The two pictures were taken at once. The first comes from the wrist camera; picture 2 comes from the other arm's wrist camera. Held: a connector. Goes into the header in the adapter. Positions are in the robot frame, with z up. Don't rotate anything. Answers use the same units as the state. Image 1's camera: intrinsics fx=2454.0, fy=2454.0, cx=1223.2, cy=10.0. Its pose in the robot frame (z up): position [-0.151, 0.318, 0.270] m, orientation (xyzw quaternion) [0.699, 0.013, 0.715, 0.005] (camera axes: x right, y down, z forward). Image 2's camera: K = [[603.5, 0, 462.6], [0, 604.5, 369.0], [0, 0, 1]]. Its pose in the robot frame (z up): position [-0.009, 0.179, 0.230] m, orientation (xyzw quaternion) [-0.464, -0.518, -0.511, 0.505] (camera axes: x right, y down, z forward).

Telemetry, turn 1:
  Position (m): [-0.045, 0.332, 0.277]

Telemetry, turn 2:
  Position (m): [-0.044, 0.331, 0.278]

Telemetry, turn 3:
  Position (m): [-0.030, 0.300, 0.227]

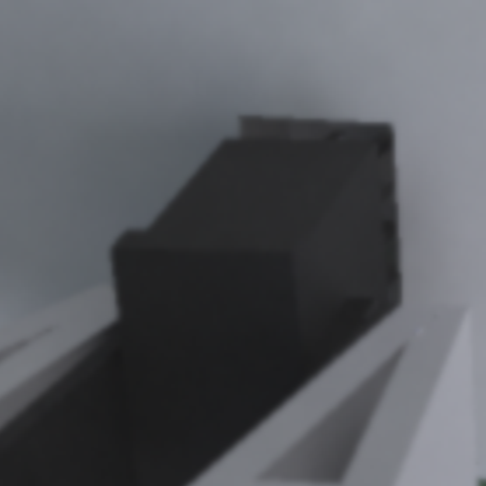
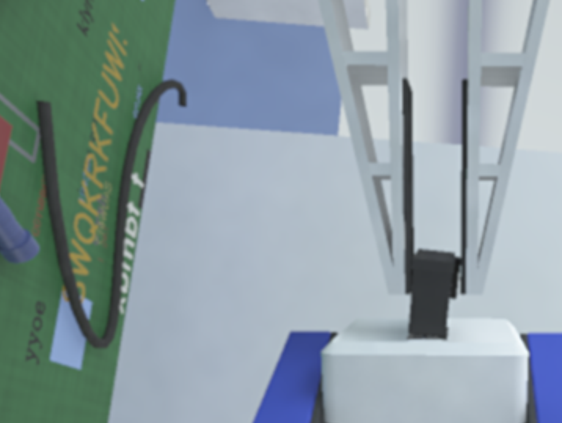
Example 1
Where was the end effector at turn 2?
[-0.044, 0.331, 0.278]
